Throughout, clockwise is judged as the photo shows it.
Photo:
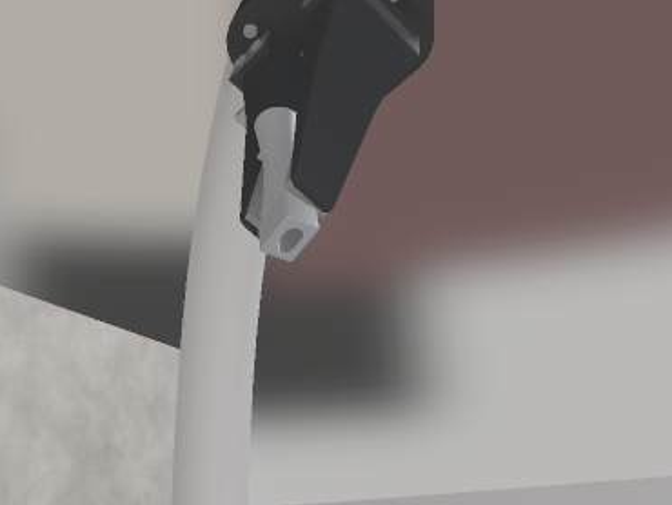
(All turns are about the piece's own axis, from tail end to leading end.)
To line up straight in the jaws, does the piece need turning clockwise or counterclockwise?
Clockwise

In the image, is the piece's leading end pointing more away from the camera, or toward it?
Toward
